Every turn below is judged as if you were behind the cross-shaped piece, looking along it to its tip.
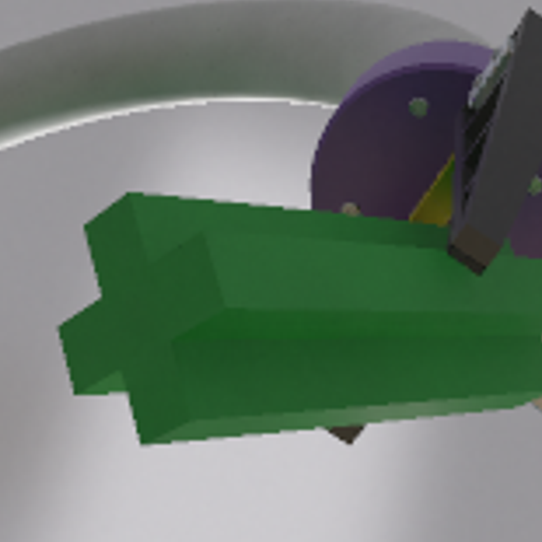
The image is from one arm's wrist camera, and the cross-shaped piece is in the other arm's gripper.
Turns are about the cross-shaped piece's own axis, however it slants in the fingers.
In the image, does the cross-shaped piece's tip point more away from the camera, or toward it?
toward
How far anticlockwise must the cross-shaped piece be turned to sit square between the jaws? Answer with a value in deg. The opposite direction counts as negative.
-25.6
